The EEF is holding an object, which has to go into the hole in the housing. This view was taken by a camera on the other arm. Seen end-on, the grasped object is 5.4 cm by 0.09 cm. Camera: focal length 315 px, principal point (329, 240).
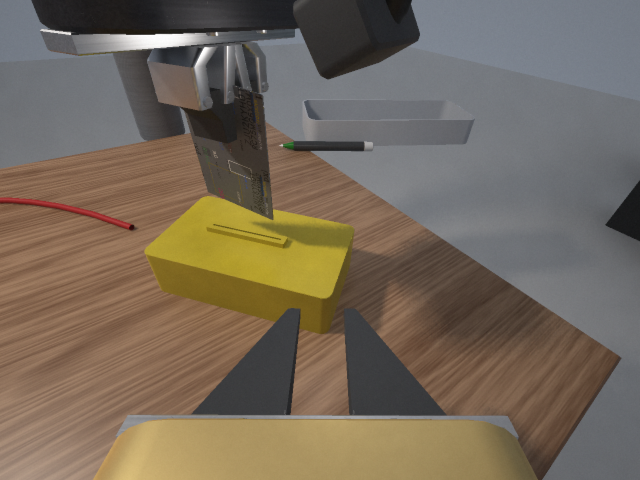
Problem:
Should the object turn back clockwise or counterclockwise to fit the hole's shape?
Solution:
counterclockwise
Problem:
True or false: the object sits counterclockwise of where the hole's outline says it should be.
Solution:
False.
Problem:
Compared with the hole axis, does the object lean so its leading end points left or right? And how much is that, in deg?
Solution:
1.5 deg right
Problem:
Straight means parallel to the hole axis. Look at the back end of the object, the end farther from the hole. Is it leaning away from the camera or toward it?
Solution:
Toward it
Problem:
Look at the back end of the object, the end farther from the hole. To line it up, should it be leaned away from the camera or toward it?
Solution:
Away
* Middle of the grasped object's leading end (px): (239, 205)
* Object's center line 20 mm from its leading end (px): (235, 183)
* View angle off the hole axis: 52.0 deg
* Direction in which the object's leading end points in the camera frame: [-0.08, 0.62, 0.78]
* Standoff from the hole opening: 22.8 mm
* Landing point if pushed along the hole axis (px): (244, 231)
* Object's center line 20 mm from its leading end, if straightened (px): (235, 180)
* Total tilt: 11.2 deg
